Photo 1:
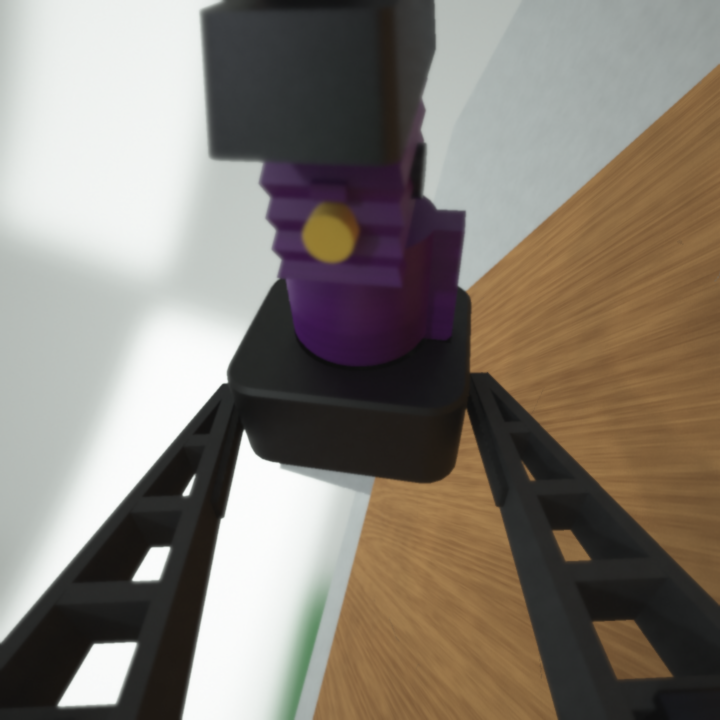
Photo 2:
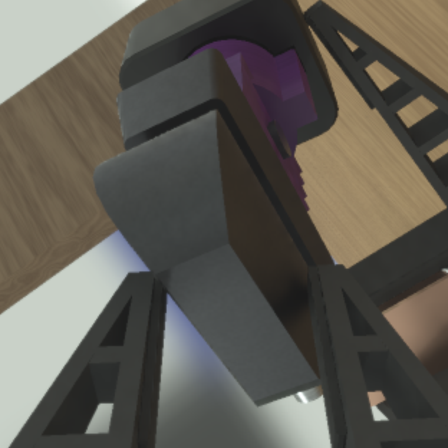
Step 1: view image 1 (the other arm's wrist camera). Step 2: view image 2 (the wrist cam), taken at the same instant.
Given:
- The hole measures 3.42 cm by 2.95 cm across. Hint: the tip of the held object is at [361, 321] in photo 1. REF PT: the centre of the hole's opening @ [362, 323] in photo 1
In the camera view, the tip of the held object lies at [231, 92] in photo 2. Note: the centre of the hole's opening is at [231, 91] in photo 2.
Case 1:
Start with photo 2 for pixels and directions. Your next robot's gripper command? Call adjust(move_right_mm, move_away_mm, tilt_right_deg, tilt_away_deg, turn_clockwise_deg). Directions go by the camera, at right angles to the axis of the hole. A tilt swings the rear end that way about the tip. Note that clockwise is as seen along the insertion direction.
adjust(0.0, -0.1, 0, 0, 0)
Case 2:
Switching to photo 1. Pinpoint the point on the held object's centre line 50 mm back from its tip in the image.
[349, 48]
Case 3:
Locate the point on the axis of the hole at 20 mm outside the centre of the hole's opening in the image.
[357, 240]
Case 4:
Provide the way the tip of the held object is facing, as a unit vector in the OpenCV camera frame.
[0.04, 0.72, 0.69]
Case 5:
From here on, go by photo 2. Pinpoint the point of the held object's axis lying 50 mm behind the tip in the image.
[237, 204]
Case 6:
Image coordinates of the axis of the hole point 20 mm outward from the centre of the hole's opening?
[232, 129]
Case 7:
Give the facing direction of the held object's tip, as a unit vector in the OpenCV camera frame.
[-0.05, -0.62, 0.78]
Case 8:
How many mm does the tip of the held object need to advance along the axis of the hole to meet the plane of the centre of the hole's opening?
0.6 mm
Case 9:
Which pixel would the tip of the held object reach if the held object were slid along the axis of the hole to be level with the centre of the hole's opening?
[231, 91]
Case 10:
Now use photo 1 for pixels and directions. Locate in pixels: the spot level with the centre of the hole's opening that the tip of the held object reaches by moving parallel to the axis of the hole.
[361, 323]
